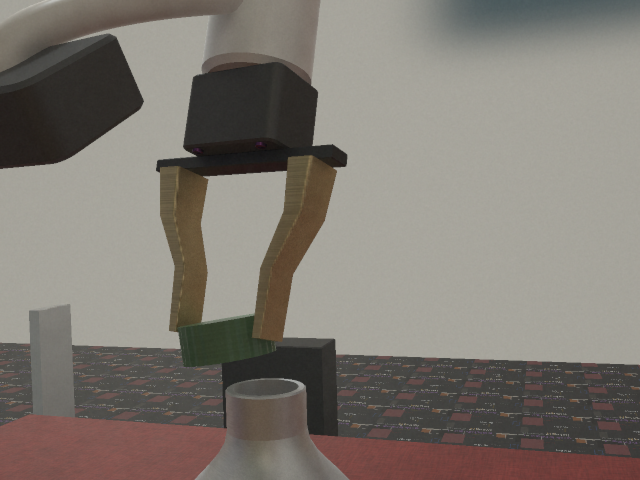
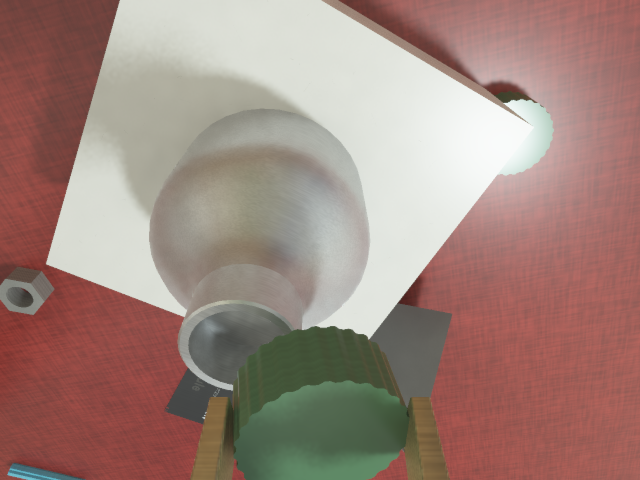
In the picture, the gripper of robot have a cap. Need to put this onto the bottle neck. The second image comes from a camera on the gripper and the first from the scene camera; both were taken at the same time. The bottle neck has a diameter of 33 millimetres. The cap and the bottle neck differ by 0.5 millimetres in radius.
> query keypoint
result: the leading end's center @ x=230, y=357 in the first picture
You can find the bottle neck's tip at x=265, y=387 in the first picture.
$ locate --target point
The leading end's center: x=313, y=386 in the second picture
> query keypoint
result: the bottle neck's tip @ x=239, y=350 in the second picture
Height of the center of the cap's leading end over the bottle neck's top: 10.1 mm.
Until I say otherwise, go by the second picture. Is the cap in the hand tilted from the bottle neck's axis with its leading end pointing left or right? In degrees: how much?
10° left
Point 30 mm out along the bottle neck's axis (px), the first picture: x=263, y=314
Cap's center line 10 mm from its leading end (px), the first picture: x=226, y=334
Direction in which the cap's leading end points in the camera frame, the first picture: [0.16, 0.98, -0.07]
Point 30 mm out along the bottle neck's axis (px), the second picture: x=218, y=450
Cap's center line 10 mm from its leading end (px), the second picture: x=319, y=419
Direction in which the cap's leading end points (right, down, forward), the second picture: [-0.17, -0.52, 0.84]
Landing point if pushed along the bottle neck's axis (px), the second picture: x=313, y=357
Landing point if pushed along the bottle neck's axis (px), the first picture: x=231, y=381
